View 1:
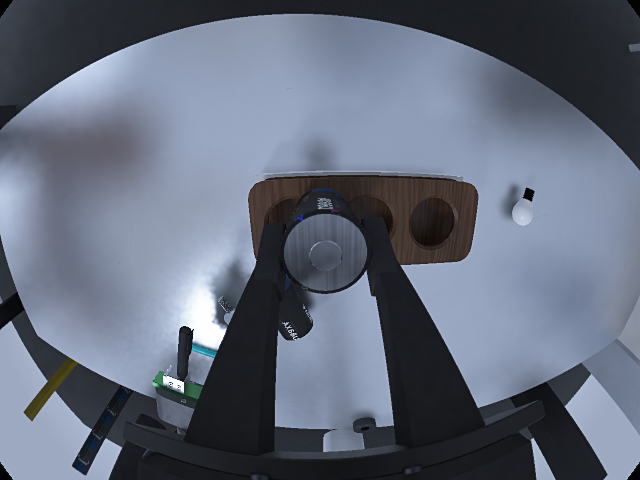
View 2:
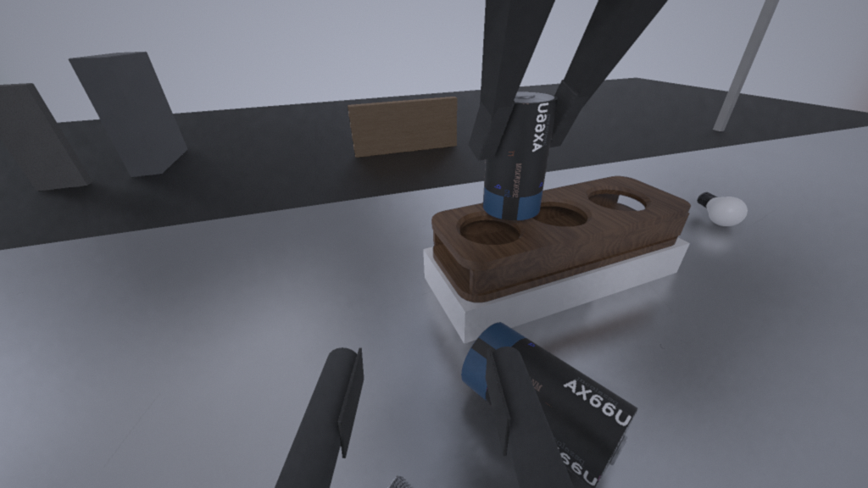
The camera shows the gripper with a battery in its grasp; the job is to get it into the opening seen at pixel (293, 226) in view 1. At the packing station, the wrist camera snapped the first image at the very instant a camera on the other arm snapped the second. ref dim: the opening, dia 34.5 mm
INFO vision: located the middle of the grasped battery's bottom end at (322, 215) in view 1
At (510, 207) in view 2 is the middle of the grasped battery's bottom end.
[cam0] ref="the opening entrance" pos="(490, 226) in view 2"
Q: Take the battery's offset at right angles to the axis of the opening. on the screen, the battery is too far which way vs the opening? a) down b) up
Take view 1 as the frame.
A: b

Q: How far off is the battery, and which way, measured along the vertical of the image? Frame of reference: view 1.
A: 8 mm toward the top

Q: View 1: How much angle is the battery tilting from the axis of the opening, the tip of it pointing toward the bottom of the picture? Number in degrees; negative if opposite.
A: 0

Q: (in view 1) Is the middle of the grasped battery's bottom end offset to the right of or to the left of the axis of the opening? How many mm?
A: Right, 18 mm

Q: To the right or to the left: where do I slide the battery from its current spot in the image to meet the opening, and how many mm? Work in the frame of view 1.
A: To the left, 18 mm
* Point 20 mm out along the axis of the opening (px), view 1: (290, 236)
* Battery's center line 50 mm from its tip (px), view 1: (324, 244)
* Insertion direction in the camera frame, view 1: [-0.01, -0.33, 0.94]
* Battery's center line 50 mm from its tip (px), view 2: (520, 119)
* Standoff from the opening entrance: 5 mm
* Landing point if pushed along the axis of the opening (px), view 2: (510, 214)
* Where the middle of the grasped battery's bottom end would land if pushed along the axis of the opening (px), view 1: (322, 213)

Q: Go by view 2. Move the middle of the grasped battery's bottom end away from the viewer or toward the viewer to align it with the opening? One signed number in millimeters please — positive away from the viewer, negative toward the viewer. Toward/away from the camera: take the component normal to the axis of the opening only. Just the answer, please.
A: -16

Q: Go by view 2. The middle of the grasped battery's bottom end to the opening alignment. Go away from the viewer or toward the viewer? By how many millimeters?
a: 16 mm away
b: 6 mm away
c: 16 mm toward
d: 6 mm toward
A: c
